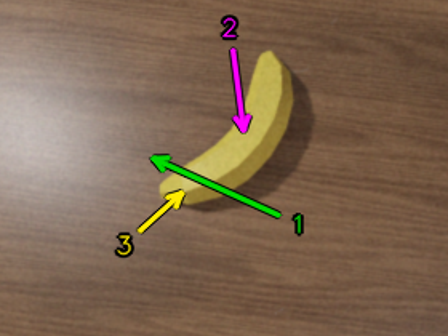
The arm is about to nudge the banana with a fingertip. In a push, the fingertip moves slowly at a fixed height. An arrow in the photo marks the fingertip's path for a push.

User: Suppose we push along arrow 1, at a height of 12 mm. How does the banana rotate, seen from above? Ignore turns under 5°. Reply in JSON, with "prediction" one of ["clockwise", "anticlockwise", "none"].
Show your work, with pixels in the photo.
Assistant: The push goes from (278, 215) to (153, 158).
In the photo, it goes mostly left.
The center of mass is at (242, 137).
The push's line passes below the center of mass.
Pushing left, below the center of mass, turns it clockwise.
Answer: {"prediction": "clockwise"}
